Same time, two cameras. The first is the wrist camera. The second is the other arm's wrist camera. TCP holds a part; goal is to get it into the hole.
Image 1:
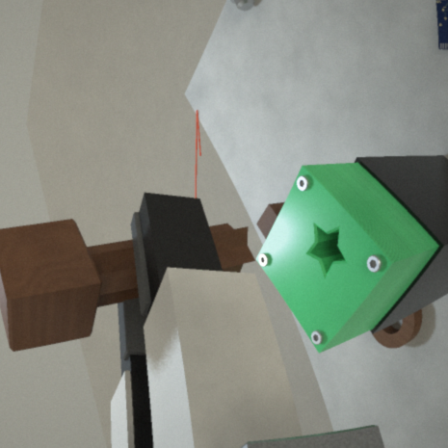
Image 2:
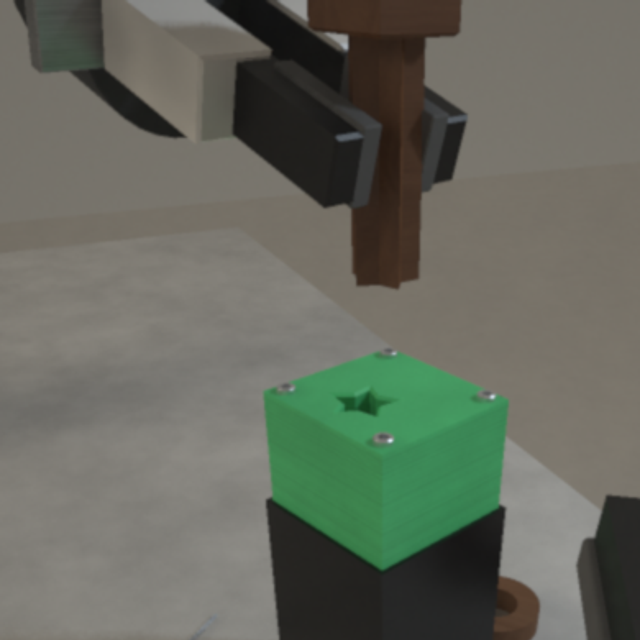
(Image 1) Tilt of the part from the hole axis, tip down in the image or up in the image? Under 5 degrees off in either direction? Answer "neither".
neither
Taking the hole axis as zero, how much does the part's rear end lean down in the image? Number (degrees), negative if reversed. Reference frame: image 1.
2
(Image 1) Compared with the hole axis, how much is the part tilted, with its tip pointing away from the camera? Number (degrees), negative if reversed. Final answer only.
0
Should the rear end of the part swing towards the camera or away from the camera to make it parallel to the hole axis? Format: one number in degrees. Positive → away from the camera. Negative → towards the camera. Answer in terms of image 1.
0
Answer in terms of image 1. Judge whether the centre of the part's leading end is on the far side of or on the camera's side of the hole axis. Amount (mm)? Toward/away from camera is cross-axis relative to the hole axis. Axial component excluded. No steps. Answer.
far side, 6 mm
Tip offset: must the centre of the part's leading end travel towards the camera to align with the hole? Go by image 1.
yes
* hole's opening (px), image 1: (326, 248)
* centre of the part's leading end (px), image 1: (238, 247)
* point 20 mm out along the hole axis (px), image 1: (293, 256)
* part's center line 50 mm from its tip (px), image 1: (116, 272)
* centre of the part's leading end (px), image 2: (383, 279)
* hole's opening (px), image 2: (362, 401)
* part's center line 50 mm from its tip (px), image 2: (383, 84)
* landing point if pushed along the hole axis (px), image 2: (383, 410)
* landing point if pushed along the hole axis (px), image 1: (312, 233)
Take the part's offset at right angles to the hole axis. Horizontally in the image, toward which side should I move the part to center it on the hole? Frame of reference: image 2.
The left.
